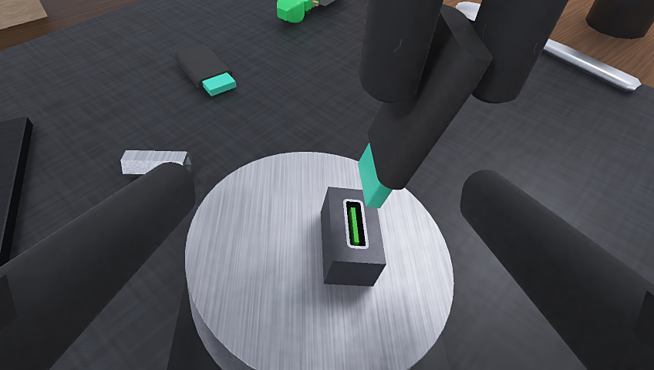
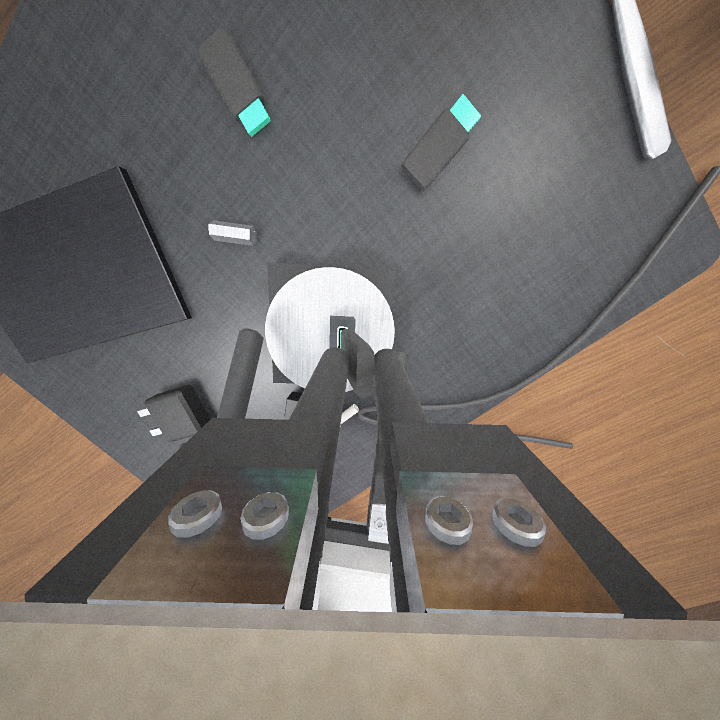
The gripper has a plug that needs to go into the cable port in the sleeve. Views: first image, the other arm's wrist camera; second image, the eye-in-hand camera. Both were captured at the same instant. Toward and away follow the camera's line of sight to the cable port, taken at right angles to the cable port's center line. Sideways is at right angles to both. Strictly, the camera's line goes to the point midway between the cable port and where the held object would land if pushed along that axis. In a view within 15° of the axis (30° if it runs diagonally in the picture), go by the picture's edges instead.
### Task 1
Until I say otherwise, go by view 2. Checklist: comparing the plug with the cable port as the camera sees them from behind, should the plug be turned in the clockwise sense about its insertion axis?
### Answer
Yes
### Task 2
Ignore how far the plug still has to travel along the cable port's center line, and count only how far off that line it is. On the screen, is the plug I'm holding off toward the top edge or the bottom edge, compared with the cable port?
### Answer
top
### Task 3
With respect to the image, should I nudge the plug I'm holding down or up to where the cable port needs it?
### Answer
down
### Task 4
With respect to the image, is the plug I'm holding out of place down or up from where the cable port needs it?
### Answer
up
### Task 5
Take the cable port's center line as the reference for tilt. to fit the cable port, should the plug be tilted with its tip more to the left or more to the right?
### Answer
right
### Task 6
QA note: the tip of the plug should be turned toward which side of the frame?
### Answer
Right
